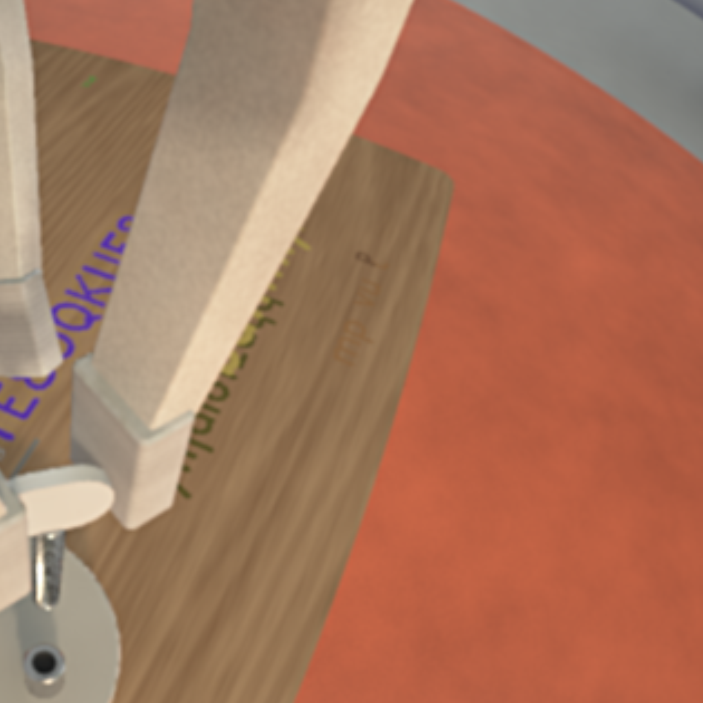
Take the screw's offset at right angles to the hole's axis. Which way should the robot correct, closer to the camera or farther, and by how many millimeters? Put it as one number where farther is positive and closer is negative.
-3.0 mm

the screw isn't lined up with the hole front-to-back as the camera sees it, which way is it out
back, away from the camera

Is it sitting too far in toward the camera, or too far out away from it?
Too far out away from it

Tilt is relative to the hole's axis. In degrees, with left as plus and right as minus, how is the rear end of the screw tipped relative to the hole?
-2°
